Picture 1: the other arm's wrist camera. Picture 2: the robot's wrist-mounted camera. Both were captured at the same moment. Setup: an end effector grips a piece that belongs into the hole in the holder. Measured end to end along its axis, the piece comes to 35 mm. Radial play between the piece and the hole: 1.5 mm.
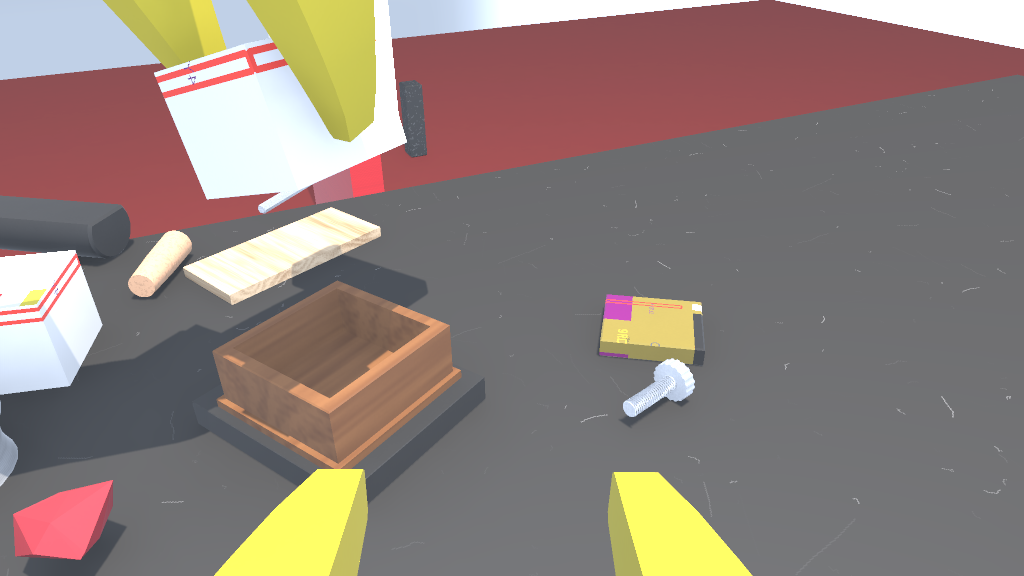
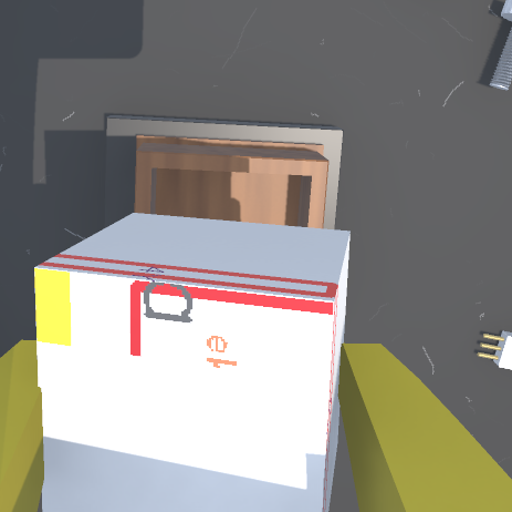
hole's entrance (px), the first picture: (333, 337)
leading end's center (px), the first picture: (308, 170)
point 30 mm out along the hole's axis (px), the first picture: (319, 254)
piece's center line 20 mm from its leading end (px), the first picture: (283, 100)
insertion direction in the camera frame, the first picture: [0.01, 0.86, 0.51]
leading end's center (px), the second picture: (234, 326)
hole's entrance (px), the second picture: (227, 249)
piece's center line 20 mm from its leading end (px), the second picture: (204, 375)
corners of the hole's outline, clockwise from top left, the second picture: (151, 167), (312, 175), (299, 326), (146, 320)
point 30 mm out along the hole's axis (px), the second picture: (232, 286)
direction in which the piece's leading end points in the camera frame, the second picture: [0.26, -0.16, 0.95]
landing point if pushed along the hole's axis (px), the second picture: (225, 244)
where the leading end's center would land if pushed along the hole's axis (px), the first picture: (335, 334)
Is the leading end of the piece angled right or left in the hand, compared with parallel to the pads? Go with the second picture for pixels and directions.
right
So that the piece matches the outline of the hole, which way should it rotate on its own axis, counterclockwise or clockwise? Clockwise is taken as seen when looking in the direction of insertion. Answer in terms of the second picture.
clockwise
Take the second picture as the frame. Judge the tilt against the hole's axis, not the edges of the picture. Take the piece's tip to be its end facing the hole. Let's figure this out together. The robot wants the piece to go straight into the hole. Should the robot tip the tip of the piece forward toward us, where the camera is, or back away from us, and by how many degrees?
Forward toward us, 2 degrees.
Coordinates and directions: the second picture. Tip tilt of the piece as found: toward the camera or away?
As found, the tip is tilted 2° away from the camera.
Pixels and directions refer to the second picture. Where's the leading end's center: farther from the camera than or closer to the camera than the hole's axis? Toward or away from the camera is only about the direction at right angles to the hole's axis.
closer
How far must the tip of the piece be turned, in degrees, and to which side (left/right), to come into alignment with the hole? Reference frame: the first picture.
10 degrees, left
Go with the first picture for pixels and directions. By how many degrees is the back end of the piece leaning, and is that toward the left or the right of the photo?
10°, toward the left.
